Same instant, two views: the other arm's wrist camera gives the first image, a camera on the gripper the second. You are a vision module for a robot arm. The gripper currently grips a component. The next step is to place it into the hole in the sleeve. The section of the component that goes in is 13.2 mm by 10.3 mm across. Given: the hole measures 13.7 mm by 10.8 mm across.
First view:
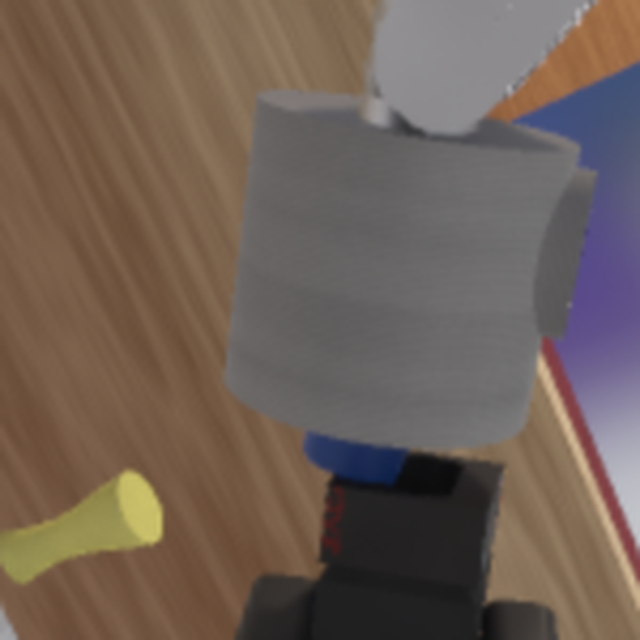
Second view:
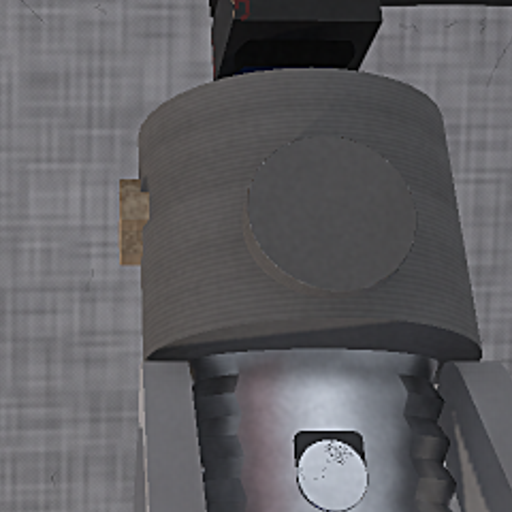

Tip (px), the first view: (365, 461)
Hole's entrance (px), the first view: (419, 473)
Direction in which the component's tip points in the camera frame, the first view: [-0.15, 0.91, 0.38]
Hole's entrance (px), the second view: (293, 57)
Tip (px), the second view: (283, 83)
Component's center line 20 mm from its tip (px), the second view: (298, 240)
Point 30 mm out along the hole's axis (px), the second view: (316, 314)
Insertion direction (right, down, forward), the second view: [0.00, -0.90, 0.43]
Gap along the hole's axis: 0.000 m
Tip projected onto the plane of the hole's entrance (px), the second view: (283, 80)
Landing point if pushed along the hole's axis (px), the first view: (365, 464)
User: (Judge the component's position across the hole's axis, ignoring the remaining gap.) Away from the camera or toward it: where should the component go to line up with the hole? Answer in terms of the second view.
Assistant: Toward it
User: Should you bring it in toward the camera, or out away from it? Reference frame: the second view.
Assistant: In toward the camera
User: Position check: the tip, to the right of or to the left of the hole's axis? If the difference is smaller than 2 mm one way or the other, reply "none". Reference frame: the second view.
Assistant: none
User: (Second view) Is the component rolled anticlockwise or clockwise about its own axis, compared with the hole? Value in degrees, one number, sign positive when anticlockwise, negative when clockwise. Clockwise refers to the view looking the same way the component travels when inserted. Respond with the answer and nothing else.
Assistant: 1.5
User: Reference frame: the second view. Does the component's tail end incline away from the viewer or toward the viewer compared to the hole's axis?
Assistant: Toward
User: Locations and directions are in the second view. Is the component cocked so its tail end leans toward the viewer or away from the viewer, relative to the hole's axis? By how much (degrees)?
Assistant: Toward, 2.7 degrees
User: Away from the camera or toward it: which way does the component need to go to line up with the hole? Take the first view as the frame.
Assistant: toward
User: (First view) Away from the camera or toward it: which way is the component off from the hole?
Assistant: away
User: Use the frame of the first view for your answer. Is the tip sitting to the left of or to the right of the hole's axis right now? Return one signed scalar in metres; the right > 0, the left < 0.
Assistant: -0.006
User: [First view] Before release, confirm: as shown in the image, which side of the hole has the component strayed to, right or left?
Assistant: Left
